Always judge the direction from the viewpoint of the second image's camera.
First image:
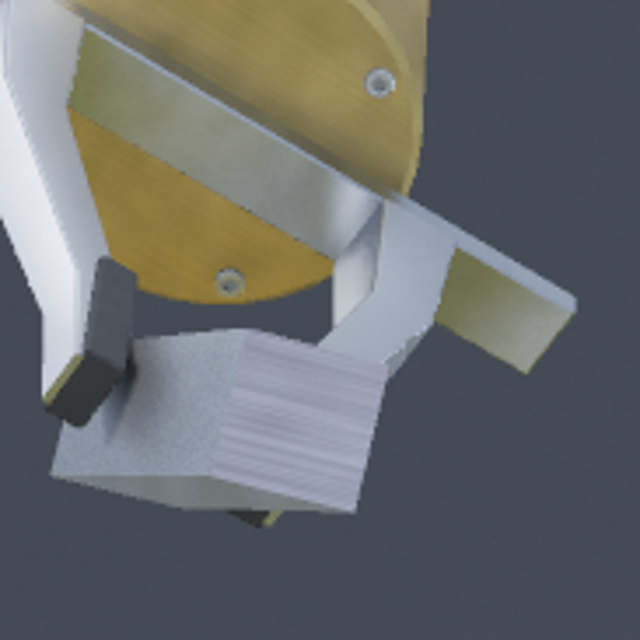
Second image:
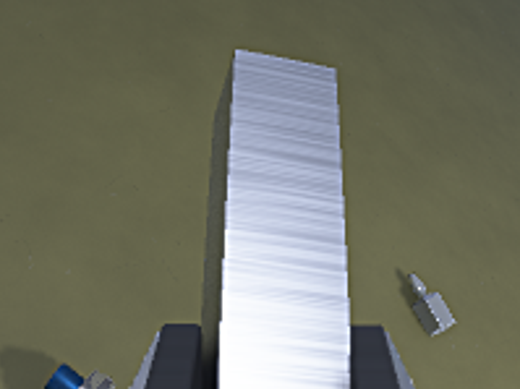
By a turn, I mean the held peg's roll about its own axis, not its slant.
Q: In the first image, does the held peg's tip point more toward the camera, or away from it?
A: Toward
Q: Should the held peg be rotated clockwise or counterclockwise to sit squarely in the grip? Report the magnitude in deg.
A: Counterclockwise, 15 degrees
